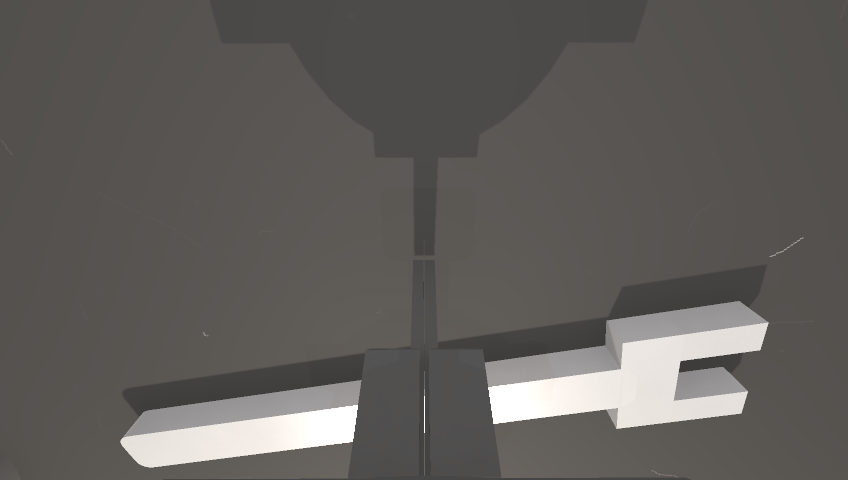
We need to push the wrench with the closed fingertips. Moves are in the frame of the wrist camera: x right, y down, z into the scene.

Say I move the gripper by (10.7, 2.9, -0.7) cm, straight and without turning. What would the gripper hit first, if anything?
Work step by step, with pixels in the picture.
Path of the gripper's tip: (424, 273) to (759, 365)
Height above the table: 0.8 cm to 2.7 cm
Nothing is in the way.
Answer: Nothing
